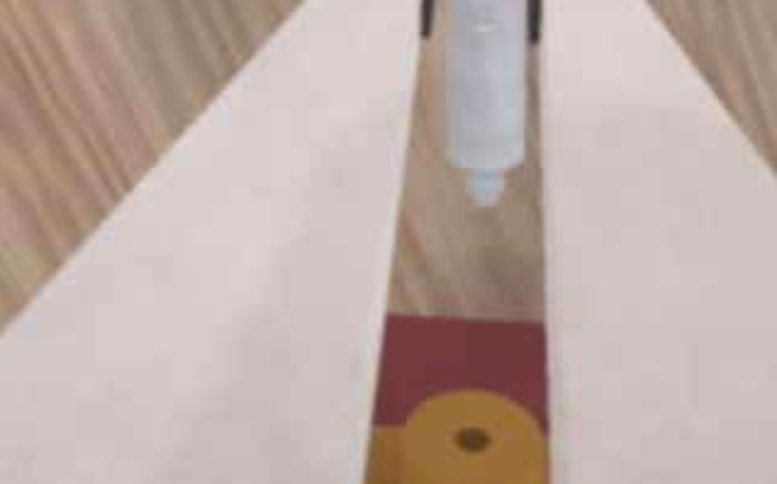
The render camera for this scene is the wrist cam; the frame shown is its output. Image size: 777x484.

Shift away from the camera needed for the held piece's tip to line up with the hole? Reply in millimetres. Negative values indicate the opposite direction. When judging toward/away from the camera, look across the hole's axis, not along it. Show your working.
Tip at (485, 201), hole at (472, 438)
Gap along the axis ≈ 35.1 mm
Pushed straight in, it lands at (472, 438)
Its miss has a component of 0.0 px nearer to the camera
Scale that way ≈ 5.6 px/mm
Offset = 0.0 / 5.6 = 0.0 mm
So: 0.0
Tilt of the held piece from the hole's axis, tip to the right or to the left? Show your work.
Tip at (485, 201)
20 mm back along its center line: (486, 50)
If it were straight, that would be at (493, 50)
The difference has a component of 7.9 px to the left
At about 8.75 px/mm, that's 7.9 / 8.75 = 0.9 mm
Its back end leans asin(0.9 / 20) = 3° that way, so its tip points to the right
So: Right
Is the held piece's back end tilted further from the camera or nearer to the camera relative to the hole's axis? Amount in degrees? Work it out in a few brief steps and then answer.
If it were straight, the held piece would be seen about 57° from end-on
It's seen about 58° from end-on
Its back end leans 58 - 57 = 1° further from the camera, so its tip points nearer to the camera
So: Further, 1°
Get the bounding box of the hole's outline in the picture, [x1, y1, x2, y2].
[455, 425, 490, 451]
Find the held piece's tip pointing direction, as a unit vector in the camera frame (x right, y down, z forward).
[0.01, 0.95, 0.33]
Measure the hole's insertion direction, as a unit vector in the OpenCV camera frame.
[-0.04, 0.94, 0.33]
